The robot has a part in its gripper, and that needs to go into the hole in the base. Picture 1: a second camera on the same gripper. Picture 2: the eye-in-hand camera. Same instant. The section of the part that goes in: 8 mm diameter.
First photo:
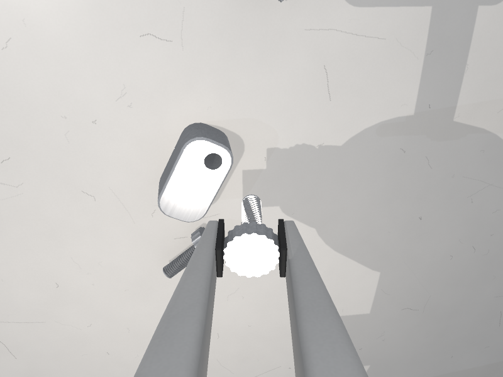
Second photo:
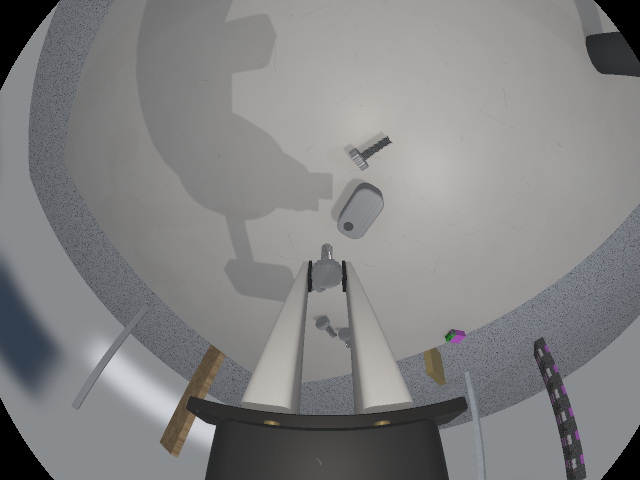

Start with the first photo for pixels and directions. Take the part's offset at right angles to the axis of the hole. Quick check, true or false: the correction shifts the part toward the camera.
True
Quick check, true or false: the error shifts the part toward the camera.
False
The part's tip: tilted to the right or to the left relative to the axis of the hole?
right
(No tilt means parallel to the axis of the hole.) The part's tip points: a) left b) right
b
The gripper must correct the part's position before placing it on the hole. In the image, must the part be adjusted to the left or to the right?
To the left
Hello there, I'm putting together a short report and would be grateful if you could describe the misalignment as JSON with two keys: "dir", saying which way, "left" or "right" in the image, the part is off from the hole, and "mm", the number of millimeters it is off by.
{"dir": "right", "mm": 12.3}
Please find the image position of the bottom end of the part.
(251, 202)
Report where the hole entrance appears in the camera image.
(213, 161)
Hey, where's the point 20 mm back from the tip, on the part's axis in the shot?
(251, 232)
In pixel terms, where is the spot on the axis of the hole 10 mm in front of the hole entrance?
(214, 171)
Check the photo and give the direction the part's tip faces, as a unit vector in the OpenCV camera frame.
[0.00, -0.51, 0.86]
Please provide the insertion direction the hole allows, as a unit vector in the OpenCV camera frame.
[-0.16, -0.49, 0.86]
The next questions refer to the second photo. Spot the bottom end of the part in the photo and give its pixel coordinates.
(326, 247)
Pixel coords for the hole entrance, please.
(348, 226)
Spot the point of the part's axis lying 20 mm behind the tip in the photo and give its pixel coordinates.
(326, 264)
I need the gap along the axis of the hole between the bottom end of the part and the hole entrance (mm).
38.2
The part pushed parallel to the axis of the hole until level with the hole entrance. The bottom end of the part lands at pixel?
(333, 224)
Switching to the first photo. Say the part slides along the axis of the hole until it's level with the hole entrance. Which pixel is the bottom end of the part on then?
(239, 161)
